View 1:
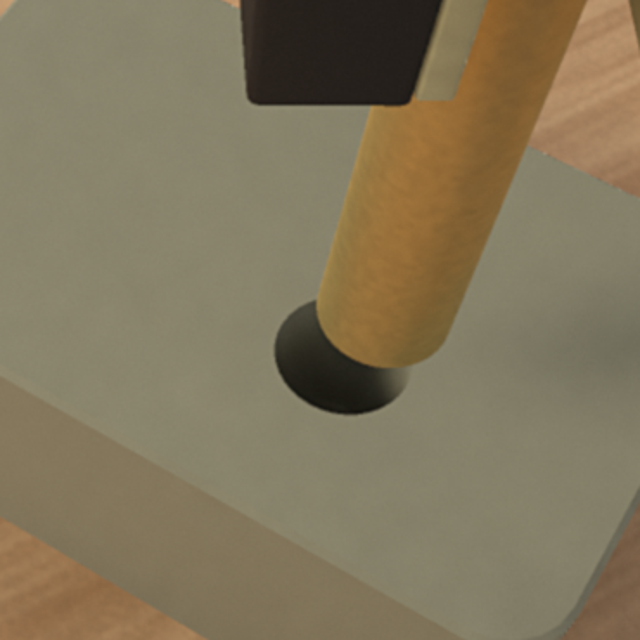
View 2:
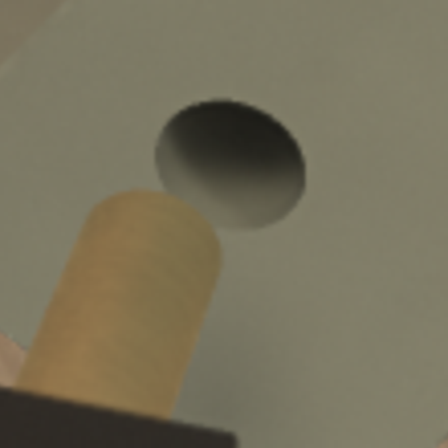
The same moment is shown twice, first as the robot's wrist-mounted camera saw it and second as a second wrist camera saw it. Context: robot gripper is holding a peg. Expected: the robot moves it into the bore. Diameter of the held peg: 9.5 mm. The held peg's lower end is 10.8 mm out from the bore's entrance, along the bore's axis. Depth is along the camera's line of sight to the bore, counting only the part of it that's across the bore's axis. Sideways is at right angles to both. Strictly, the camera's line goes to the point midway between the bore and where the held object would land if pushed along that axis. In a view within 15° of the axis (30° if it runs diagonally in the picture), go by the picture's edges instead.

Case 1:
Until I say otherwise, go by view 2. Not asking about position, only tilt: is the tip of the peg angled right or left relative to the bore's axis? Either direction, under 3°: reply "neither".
neither
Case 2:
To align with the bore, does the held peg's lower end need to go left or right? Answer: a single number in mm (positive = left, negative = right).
-3
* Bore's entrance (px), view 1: (343, 354)
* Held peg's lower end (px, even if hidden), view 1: (382, 314)
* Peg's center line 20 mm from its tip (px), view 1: (444, 137)
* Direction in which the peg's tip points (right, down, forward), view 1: [0.01, 0.49, 0.87]
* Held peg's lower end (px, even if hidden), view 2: (153, 245)
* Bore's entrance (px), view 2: (230, 166)
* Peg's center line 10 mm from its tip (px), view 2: (121, 327)
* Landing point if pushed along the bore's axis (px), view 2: (184, 165)
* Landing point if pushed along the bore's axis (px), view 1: (356, 390)
